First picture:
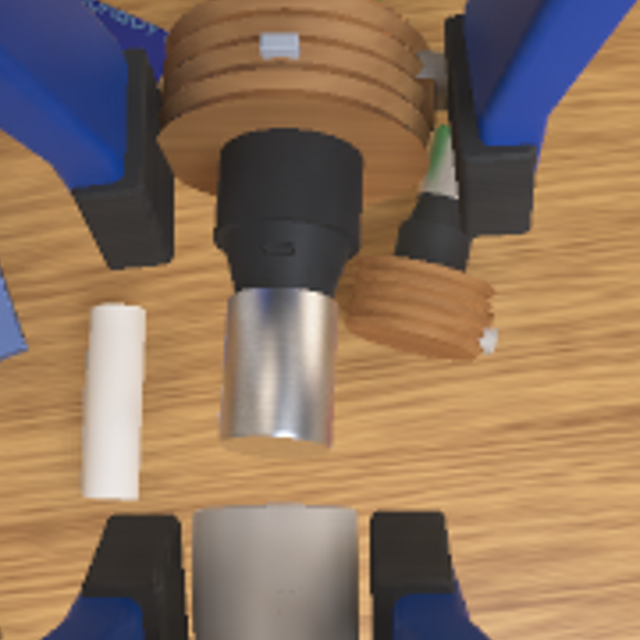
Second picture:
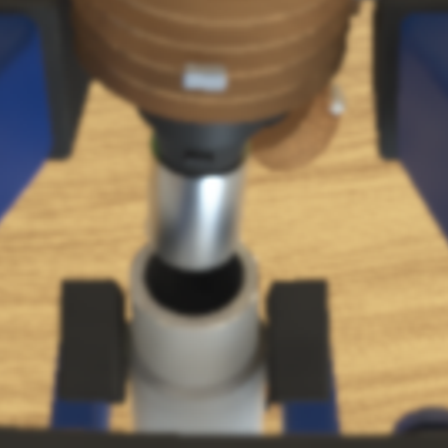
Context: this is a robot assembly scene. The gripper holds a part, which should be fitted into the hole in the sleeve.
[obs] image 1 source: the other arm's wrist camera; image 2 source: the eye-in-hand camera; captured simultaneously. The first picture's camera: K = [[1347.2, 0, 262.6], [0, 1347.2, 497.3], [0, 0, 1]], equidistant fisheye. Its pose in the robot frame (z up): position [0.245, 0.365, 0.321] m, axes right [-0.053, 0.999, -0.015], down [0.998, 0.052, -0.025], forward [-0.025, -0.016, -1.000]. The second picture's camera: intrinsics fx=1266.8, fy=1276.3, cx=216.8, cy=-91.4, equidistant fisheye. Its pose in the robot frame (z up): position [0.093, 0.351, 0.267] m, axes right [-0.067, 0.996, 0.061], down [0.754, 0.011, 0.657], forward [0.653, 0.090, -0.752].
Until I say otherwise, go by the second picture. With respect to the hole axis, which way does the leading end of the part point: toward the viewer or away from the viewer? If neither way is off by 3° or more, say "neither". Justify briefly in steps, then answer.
Leading end at (193, 235)
30 mm back along its center line: (206, 63)
If it were straight, that would be at (190, 79)
The difference has a component of 16.3 px away from the viewer
At about 5.99 px/mm, that's 16.3 / 5.99 = 2.7 mm
Its rear end leans asin(2.7 / 30) = 5° that way, so its leading end points toward the viewer
=> Toward
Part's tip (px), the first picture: (274, 448)
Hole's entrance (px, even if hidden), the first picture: (274, 509)
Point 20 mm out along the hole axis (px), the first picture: (273, 332)
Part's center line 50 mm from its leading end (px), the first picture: (298, 52)
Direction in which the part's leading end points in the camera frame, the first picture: [-0.06, 0.98, -0.17]
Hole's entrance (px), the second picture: (194, 275)
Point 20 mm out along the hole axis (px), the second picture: (192, 182)
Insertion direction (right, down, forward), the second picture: [0.00, 0.79, 0.61]
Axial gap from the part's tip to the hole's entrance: 7.1 mm
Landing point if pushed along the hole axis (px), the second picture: (193, 265)
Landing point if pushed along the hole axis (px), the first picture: (275, 511)
